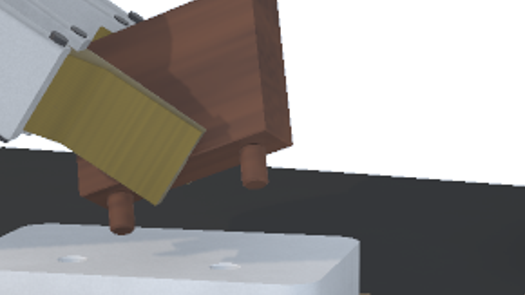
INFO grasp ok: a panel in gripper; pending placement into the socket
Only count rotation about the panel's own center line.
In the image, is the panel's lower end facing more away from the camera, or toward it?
toward
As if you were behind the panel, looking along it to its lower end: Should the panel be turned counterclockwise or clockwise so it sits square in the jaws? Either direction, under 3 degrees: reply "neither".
counterclockwise
